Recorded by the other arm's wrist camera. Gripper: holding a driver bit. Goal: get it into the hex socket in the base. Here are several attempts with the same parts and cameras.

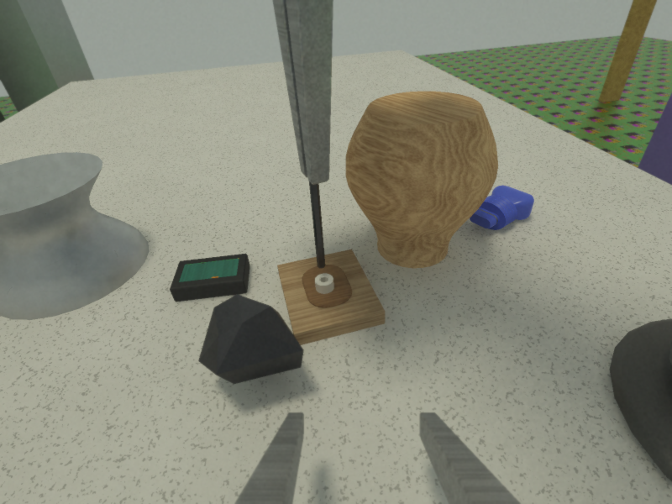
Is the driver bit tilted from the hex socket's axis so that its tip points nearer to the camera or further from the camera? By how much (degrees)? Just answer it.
3° further
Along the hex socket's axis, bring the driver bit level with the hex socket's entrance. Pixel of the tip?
x=322, y=274

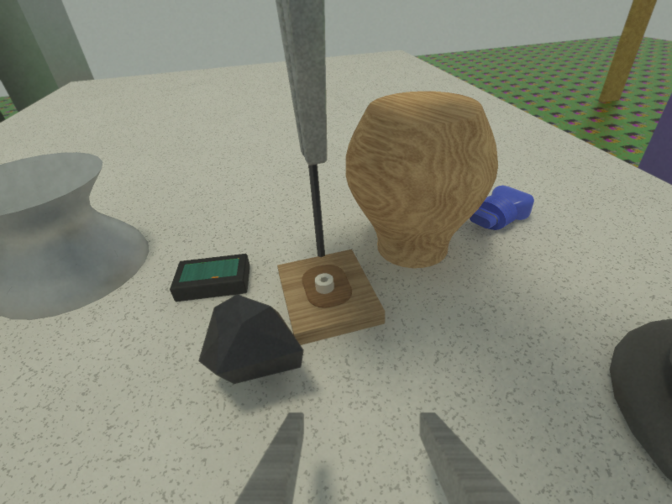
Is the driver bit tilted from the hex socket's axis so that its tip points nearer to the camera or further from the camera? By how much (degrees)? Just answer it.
2° further
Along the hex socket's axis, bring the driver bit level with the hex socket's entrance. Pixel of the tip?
x=323, y=278

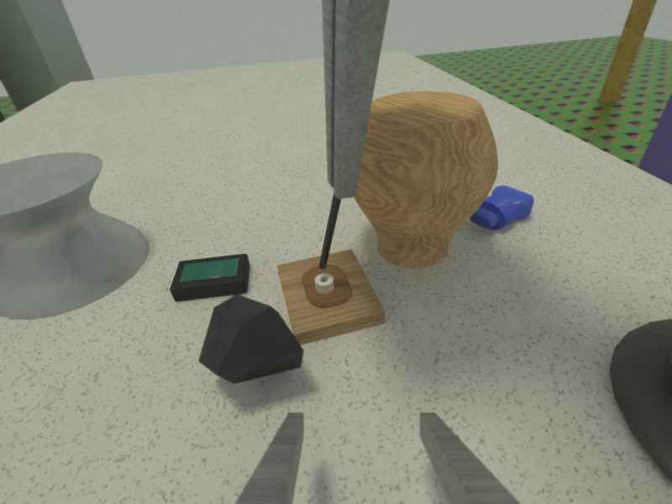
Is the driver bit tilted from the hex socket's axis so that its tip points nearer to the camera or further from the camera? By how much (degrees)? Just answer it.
12° further
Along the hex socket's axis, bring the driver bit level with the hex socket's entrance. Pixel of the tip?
x=323, y=274

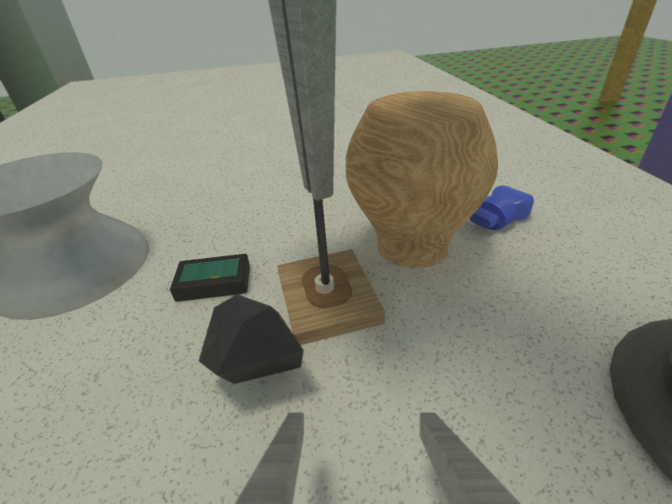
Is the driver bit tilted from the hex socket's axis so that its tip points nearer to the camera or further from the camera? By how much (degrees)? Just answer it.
0°
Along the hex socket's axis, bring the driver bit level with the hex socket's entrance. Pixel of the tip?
x=326, y=282

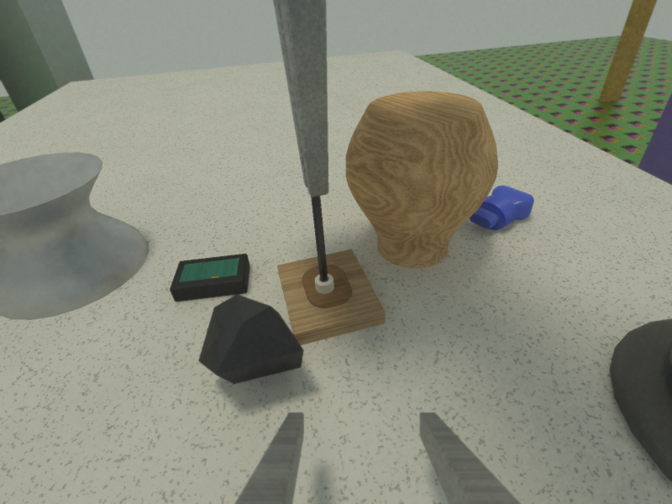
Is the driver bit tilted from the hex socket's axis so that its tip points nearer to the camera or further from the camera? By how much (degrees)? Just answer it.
0°
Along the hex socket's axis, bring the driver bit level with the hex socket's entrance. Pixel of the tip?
x=324, y=278

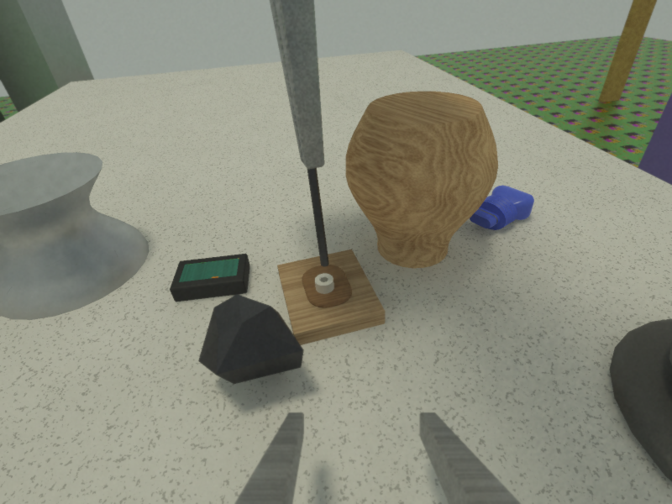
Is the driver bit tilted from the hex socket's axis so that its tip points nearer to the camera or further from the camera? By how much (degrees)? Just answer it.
8° nearer
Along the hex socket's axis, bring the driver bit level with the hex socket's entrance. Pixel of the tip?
x=326, y=279

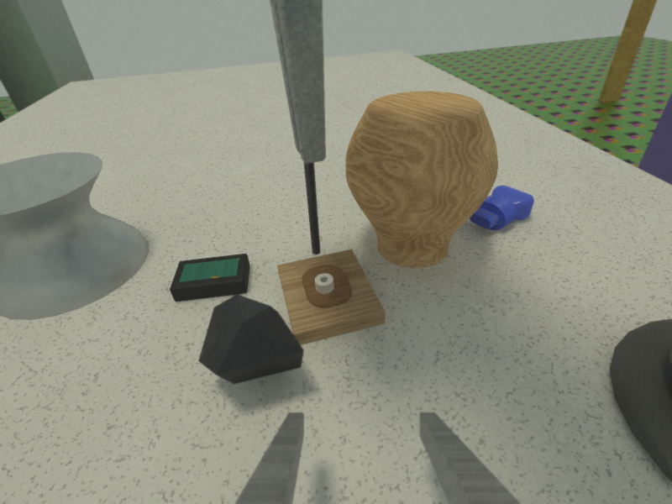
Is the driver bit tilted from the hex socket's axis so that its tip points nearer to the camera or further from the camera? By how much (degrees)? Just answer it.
9° further
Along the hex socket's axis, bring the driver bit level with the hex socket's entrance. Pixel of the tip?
x=320, y=290

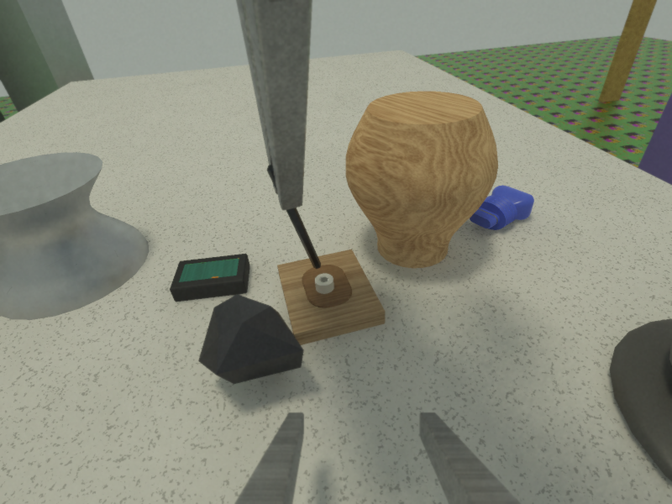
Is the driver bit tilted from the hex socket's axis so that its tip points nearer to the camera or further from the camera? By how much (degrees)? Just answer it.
18° further
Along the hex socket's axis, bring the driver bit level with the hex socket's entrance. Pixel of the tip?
x=318, y=279
